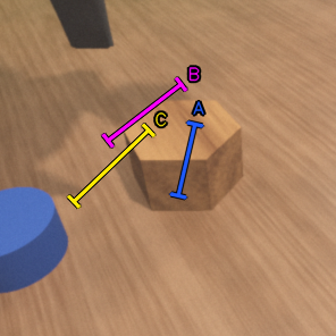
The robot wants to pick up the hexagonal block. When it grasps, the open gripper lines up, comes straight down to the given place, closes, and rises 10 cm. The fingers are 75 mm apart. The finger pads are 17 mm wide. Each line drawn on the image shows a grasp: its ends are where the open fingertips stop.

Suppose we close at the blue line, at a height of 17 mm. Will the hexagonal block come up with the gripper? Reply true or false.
true
